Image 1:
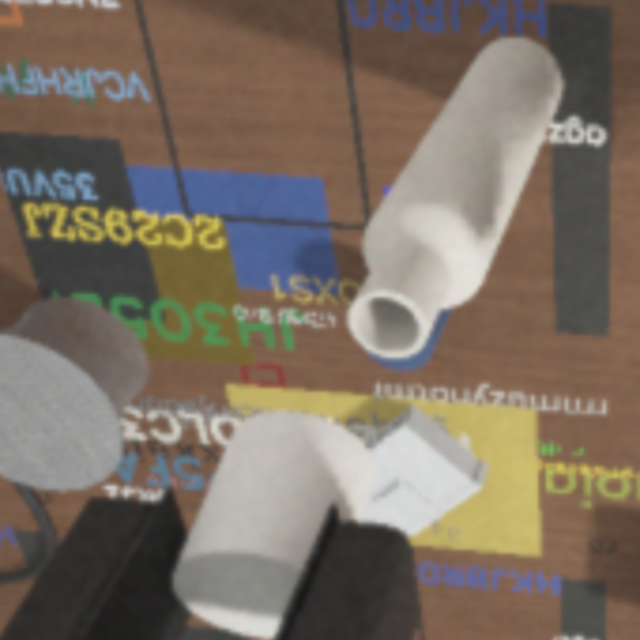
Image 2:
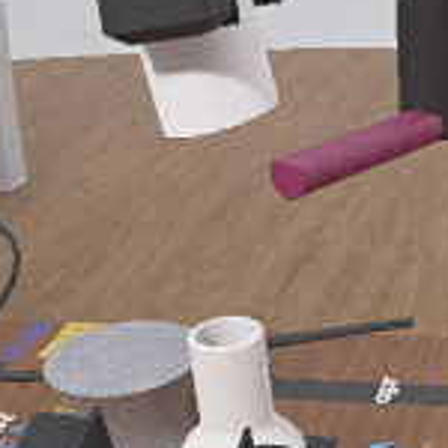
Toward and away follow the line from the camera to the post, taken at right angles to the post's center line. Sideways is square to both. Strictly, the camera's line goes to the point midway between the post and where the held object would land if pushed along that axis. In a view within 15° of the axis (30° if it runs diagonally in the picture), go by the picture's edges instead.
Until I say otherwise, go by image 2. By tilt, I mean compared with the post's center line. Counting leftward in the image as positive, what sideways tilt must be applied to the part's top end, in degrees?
-10.9°

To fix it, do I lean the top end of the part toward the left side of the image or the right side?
Right side

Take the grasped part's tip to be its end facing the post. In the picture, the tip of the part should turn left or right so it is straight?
left

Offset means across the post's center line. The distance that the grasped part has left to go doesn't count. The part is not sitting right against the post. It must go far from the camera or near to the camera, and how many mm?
Far from the camera, by 1.2 mm.

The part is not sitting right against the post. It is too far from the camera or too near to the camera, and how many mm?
Too near to the camera, by 1.2 mm.

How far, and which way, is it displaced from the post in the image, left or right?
2.7 mm right

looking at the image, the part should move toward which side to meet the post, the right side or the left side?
the left side

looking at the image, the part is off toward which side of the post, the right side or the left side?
the right side
